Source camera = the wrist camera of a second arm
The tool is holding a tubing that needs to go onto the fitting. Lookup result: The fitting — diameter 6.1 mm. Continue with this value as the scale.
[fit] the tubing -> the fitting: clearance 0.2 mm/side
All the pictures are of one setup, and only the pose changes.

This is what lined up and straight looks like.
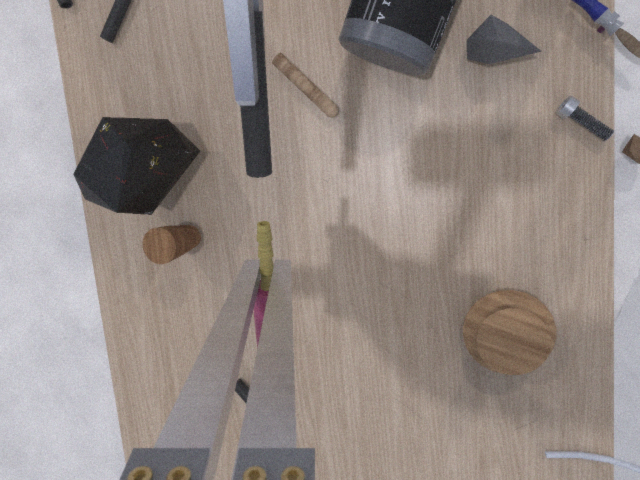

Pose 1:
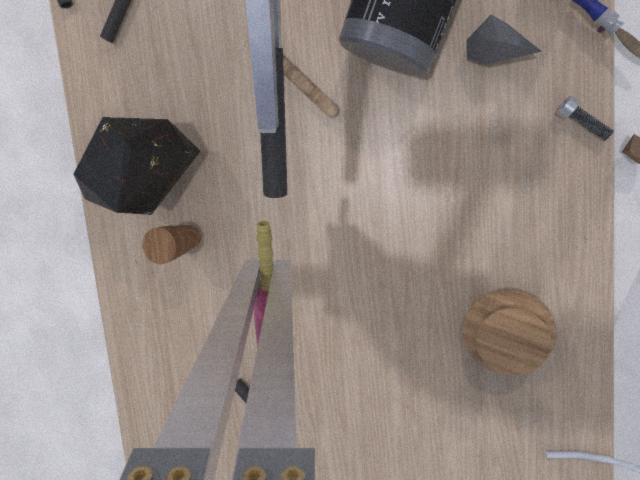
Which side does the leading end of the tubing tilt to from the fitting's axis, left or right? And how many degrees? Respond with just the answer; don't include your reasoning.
1.2 degrees left
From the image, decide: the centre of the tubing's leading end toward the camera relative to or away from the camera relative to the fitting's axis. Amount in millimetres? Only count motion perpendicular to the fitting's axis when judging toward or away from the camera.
7 mm away
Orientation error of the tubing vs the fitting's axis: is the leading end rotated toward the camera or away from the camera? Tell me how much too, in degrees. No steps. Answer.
6.2 degrees toward
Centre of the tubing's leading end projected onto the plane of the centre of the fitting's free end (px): (276, 215)
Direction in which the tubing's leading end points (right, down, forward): [0.00, 0.92, 0.39]

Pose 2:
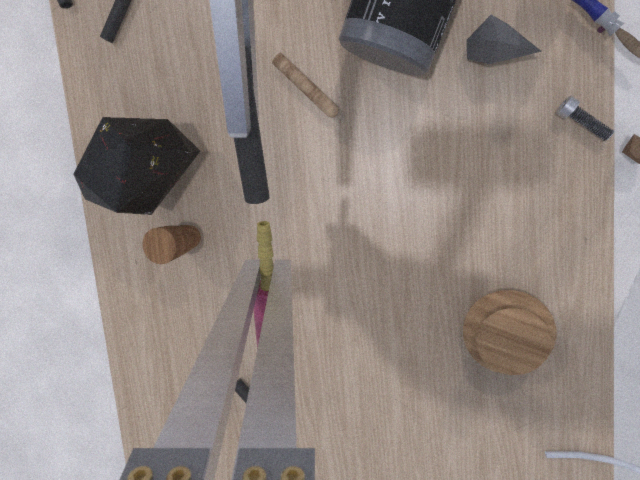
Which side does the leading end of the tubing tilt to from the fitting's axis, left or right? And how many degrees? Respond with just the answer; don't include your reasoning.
4.3 degrees right
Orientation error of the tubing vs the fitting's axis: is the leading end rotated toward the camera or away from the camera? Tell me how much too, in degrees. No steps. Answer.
0.9 degrees toward
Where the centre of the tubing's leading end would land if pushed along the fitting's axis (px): (259, 223)
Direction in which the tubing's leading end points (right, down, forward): [0.08, 0.87, 0.48]

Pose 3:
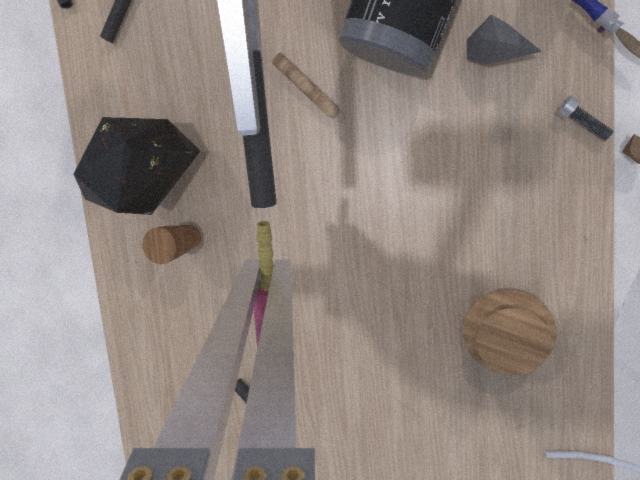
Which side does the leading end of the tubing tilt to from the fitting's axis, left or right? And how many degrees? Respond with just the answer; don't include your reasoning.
2.2 degrees right
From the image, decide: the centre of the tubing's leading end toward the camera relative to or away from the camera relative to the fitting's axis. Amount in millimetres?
3 mm toward
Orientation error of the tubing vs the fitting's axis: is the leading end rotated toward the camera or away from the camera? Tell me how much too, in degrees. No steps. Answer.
11.1 degrees toward
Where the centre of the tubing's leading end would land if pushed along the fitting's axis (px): (265, 227)
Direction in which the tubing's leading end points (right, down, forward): [0.07, 0.95, 0.31]

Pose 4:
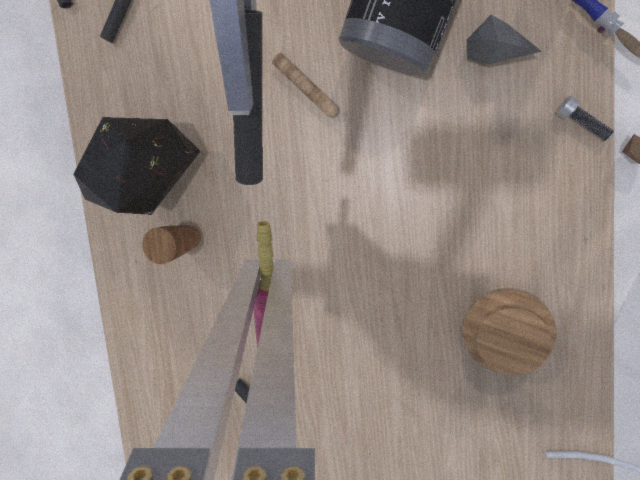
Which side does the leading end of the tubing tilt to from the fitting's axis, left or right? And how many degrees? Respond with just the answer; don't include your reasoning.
3.6 degrees left
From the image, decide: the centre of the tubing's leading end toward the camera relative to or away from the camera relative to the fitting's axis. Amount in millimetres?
8 mm toward
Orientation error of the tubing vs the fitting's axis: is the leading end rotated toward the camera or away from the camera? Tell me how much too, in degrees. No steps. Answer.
4.6 degrees away
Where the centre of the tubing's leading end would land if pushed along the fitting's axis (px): (254, 233)
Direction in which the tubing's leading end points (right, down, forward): [-0.07, 0.84, 0.54]

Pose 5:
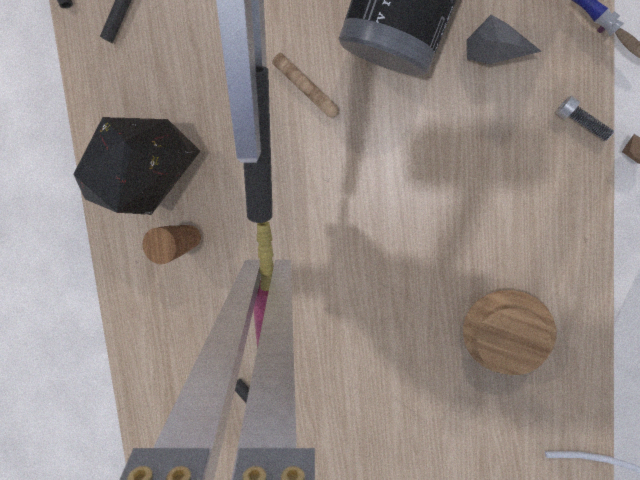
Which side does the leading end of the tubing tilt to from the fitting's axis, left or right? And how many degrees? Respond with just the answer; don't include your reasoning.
1.5 degrees left
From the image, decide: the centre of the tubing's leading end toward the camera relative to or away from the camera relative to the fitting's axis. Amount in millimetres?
6 mm toward
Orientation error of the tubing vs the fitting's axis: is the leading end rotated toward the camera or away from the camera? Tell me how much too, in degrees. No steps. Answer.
8.0 degrees away
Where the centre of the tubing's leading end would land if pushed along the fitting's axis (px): (261, 230)
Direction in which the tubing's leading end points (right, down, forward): [-0.04, 0.80, 0.60]

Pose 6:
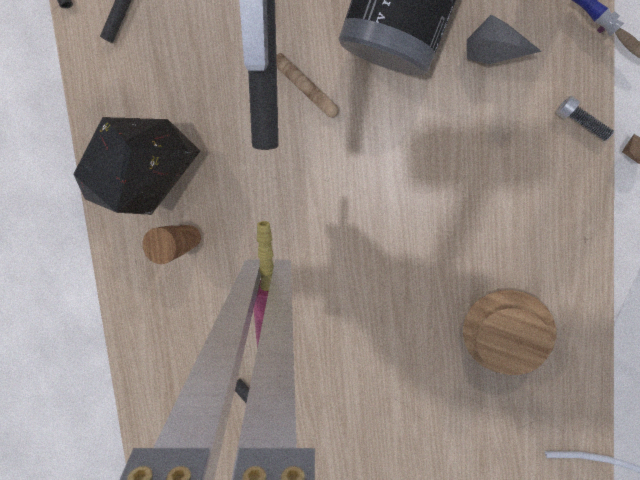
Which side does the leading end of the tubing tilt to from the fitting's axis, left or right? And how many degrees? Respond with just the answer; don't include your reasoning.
1.8 degrees left
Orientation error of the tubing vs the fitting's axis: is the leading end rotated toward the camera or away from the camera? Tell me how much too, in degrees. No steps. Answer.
2.0 degrees toward
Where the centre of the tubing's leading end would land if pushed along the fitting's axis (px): (270, 223)
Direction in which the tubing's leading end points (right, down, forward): [-0.02, 0.89, 0.45]

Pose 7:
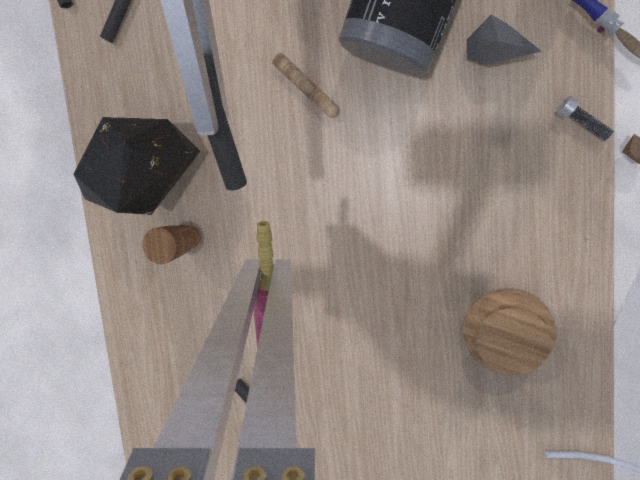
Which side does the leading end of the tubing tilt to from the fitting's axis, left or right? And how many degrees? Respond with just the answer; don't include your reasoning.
11.4 degrees right
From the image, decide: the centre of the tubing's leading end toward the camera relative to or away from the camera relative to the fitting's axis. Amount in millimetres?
26 mm away
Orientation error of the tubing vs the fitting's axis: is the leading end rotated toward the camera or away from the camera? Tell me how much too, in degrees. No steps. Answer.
4.2 degrees away
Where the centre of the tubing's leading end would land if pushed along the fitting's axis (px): (238, 198)
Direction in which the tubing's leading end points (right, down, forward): [0.19, 0.80, 0.56]
